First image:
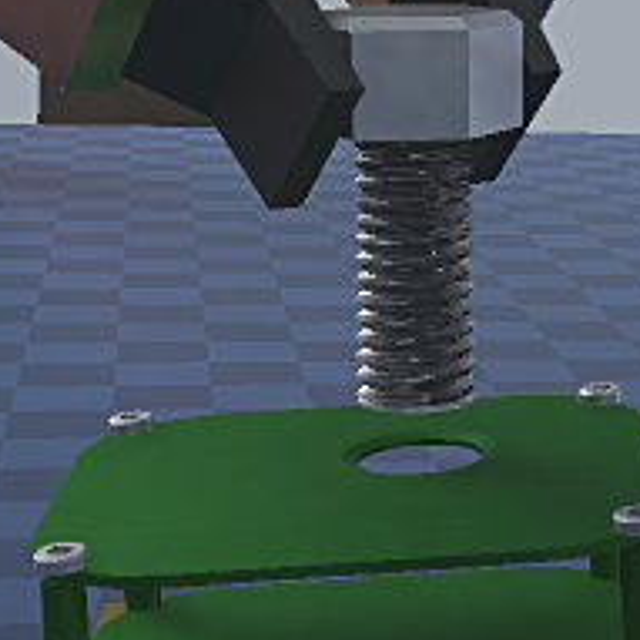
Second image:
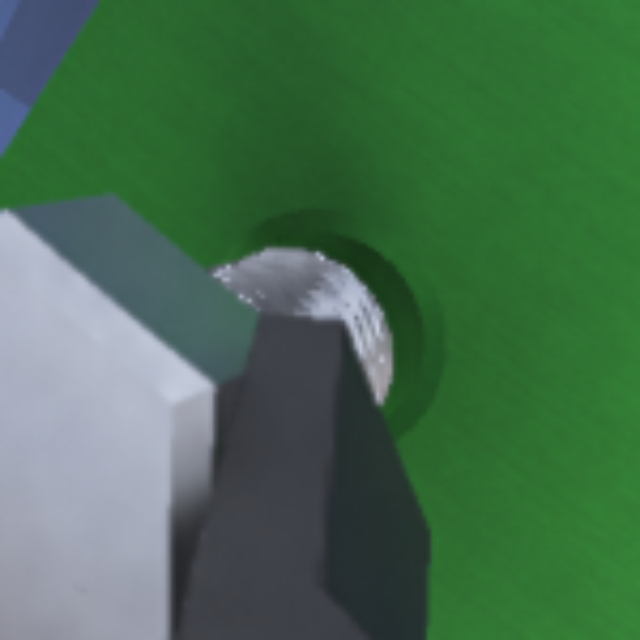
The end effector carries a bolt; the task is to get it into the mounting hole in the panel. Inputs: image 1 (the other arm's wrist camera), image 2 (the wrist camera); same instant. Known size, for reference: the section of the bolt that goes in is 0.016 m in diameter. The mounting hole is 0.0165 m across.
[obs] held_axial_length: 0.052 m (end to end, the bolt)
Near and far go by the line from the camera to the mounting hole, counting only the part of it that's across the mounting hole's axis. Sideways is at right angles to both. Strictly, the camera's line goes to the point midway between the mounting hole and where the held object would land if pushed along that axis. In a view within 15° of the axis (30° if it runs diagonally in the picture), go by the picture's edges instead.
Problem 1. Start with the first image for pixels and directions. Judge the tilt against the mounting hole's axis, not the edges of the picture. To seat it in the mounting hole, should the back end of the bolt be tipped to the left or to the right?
left
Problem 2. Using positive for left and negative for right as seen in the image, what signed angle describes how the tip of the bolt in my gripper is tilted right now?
2°
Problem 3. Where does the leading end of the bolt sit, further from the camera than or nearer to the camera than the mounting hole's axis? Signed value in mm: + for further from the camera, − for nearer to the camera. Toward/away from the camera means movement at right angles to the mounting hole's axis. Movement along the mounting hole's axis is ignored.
-0.1
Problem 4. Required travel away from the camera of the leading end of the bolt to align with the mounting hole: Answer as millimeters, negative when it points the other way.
0.1
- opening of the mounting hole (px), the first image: (419, 451)
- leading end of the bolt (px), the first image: (416, 402)
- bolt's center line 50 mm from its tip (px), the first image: (410, 23)
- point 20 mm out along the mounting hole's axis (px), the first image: (412, 302)
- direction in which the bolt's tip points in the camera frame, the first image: [0.01, 1.00, 0.10]
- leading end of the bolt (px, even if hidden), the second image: (300, 348)
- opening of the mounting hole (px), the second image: (323, 335)
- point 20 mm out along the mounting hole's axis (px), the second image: (243, 378)
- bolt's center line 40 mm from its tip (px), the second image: (76, 444)
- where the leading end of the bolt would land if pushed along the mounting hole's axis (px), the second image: (324, 335)
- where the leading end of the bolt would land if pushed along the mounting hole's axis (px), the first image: (419, 451)
